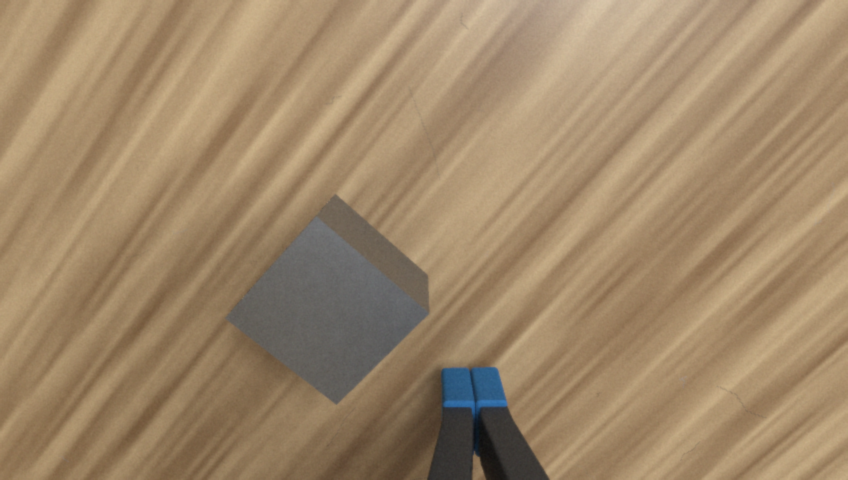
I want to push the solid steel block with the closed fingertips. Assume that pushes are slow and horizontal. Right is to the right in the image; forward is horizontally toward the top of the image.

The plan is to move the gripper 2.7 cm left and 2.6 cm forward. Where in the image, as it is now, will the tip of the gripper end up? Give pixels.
[369, 309]

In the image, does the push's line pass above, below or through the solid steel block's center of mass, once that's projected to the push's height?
Through it

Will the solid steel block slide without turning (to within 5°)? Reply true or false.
true

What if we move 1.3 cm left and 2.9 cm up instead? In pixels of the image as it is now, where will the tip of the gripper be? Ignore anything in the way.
[424, 464]

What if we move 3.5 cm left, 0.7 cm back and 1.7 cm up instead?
[336, 453]
